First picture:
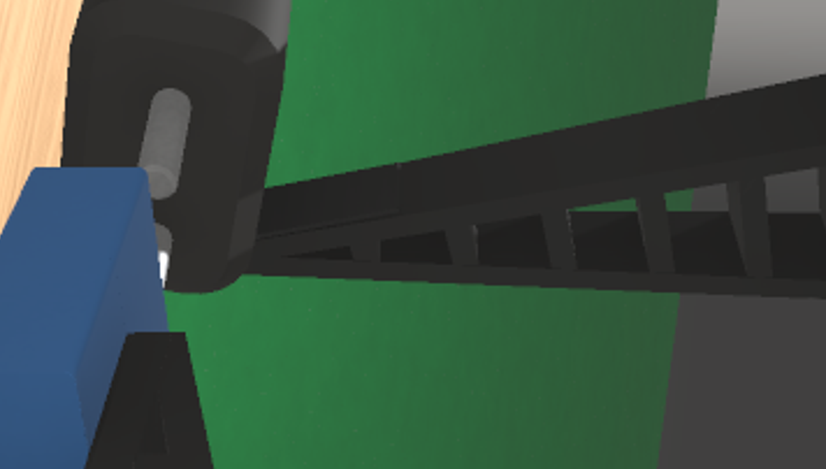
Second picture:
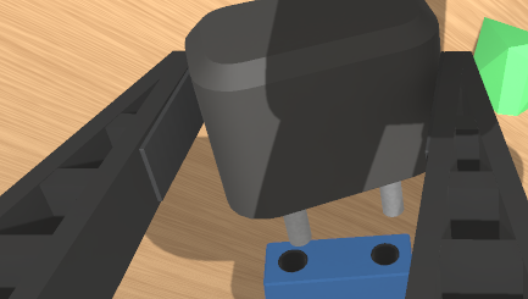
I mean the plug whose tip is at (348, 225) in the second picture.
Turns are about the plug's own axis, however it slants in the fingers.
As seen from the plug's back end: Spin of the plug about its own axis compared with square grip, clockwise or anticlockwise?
Anticlockwise
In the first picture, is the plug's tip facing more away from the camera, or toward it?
Toward
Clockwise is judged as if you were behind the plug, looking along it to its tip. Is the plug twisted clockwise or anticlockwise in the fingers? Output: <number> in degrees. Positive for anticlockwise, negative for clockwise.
+25
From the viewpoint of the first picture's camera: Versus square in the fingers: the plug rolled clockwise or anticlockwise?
Clockwise
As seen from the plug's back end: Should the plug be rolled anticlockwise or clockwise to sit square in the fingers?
Clockwise
